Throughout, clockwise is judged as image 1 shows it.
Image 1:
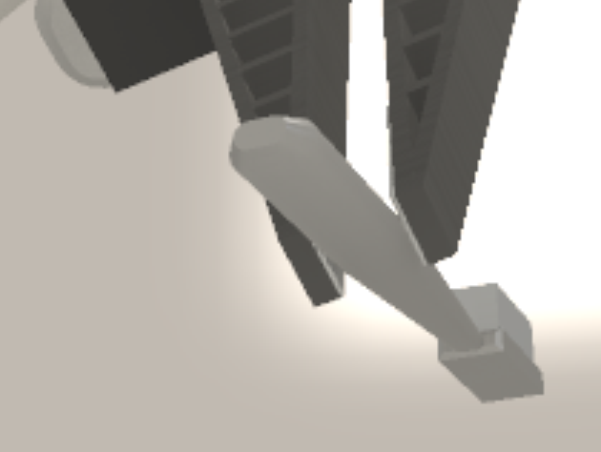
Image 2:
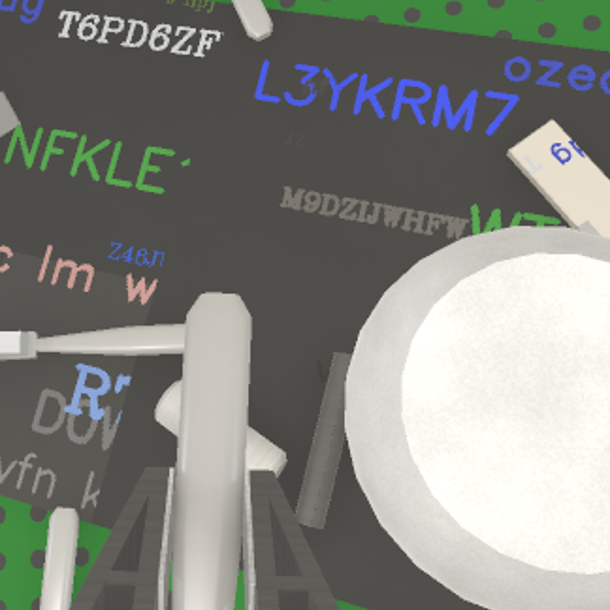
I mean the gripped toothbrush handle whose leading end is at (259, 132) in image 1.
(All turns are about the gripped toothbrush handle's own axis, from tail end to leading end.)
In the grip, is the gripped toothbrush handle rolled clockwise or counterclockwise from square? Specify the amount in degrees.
12° clockwise
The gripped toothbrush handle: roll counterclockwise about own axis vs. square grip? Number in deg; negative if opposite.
-12
